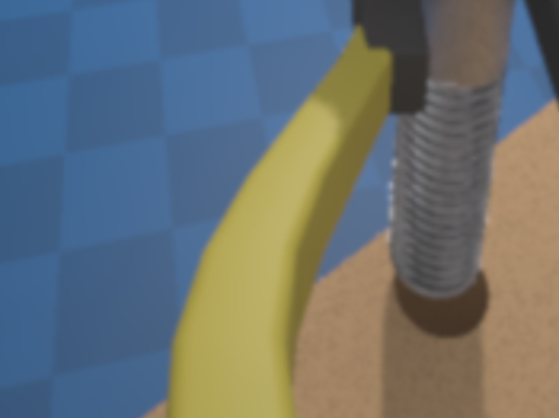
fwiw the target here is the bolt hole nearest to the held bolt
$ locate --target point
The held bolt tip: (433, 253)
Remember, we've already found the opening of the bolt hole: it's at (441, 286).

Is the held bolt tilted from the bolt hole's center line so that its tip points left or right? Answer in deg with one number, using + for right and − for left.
0
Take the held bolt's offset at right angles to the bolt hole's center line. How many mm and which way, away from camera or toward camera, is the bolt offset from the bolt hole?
1.8 mm away from the camera.
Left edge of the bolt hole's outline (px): (393, 274)
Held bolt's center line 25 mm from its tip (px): (441, 174)
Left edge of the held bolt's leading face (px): (391, 242)
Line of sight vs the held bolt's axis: 33°
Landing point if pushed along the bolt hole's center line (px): (431, 275)
